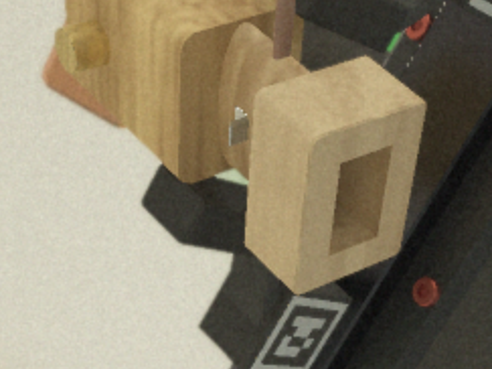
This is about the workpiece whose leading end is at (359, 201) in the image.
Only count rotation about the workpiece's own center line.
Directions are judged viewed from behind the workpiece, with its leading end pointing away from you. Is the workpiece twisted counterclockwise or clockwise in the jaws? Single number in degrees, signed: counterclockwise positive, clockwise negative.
-31
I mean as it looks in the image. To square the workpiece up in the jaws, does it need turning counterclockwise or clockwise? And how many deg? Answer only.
clockwise, 31 degrees
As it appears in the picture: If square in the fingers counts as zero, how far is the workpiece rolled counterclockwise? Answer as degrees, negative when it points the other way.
+31
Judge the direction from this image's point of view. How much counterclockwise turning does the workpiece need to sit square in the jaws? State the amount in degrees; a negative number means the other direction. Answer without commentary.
-31
